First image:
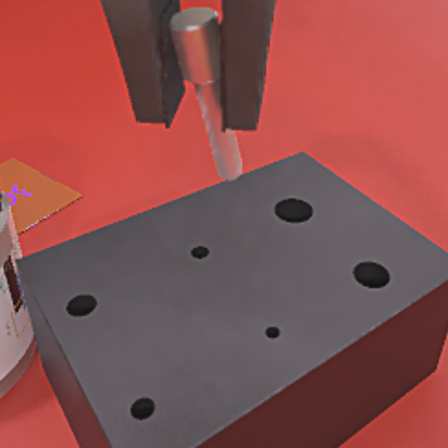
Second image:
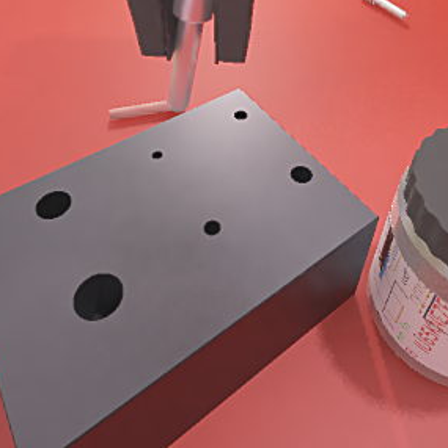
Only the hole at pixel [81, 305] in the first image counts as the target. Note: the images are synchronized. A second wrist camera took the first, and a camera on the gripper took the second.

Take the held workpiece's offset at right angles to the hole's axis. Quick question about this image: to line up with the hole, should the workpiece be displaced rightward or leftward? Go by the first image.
It should be displaced leftward.
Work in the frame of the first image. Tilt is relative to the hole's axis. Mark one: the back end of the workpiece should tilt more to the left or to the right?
right
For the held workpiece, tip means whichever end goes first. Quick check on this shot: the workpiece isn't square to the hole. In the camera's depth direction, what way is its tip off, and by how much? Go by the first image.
Away from the camera, 3.6°
